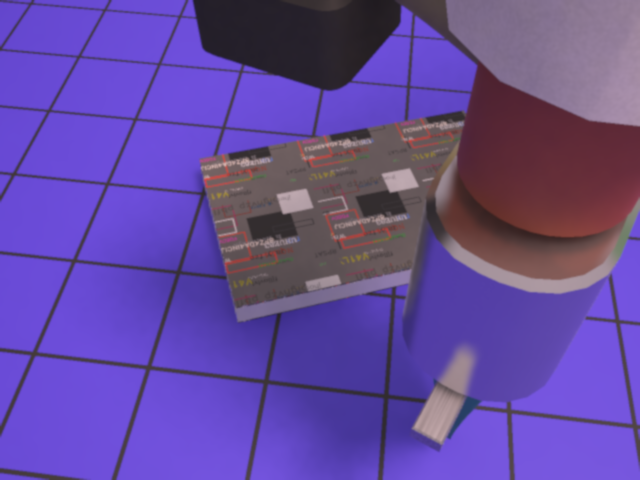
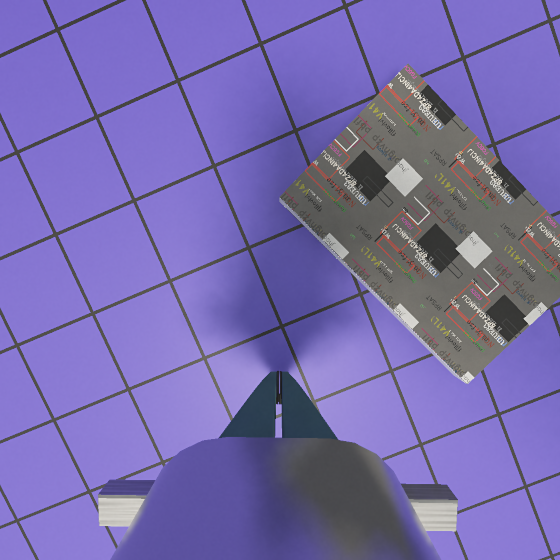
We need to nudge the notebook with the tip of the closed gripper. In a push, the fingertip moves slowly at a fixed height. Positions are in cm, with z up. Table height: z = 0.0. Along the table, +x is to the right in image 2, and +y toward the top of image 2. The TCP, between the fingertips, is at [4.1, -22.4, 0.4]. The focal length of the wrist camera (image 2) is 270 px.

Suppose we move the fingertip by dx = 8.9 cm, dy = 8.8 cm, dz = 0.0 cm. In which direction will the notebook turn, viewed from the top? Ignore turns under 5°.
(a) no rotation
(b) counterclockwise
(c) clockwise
a

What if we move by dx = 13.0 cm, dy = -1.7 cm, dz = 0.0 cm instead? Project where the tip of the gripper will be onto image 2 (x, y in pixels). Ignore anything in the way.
[498, 402]
